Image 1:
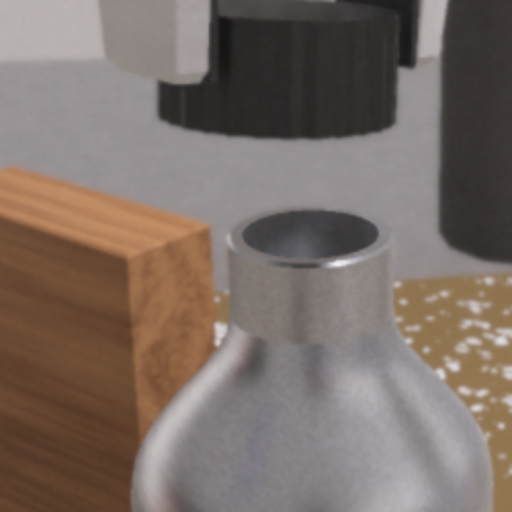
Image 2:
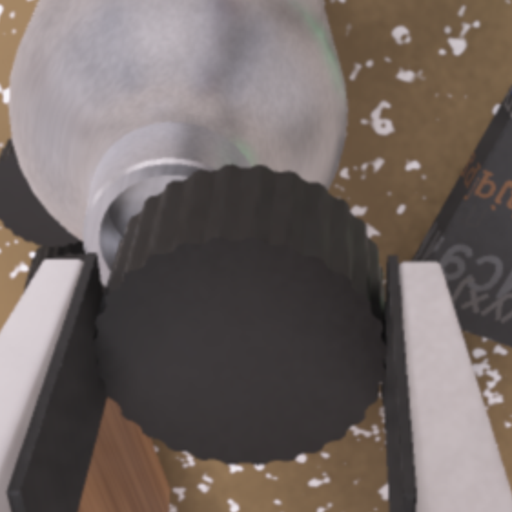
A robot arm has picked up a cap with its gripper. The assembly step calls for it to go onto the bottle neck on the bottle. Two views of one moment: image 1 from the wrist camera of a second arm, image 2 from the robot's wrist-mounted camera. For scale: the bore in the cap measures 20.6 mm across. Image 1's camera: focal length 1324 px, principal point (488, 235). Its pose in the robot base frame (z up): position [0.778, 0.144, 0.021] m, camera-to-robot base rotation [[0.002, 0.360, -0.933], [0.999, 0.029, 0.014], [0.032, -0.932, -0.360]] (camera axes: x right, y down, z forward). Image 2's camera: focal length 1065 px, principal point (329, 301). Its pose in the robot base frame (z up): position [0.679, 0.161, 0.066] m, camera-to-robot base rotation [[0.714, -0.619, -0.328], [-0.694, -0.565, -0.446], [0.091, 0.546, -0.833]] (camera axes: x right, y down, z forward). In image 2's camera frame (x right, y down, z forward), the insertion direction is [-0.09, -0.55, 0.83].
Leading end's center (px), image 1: (278, 117)
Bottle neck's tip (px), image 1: (310, 233)
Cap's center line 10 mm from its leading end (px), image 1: (279, 22)
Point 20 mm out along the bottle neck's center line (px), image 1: (308, 65)
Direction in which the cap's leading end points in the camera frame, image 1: [-0.06, 0.97, 0.26]
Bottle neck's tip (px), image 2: (173, 241)
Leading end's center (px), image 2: (249, 281)
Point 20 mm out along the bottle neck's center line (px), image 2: (167, 349)
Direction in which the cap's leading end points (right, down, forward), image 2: [0.01, -0.59, 0.80]
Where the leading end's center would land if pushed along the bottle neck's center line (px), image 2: (245, 198)
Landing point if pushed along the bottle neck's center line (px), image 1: (281, 262)
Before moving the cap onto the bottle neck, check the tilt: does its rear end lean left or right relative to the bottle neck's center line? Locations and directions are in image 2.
Left
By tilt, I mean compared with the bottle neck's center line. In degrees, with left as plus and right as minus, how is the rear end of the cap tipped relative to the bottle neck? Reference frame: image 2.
+5°
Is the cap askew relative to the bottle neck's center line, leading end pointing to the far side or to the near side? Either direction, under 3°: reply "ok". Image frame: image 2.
Near side
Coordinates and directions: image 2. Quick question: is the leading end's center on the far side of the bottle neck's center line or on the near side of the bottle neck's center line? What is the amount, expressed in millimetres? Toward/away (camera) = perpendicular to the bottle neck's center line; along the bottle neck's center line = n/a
5.3 mm to the near side
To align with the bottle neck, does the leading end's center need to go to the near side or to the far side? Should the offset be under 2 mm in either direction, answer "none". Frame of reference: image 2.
Far side
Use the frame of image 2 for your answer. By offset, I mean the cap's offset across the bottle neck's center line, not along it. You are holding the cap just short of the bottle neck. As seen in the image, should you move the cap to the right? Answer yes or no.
No
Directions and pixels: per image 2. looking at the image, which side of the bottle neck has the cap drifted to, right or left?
right
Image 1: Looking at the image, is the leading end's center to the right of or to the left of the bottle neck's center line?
Left
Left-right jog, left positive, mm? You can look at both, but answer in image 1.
-3.3 mm
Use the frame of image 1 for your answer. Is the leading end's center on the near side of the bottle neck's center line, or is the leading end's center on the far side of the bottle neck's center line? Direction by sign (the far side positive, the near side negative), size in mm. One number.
-8.7
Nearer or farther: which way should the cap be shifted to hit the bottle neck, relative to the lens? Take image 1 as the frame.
Farther
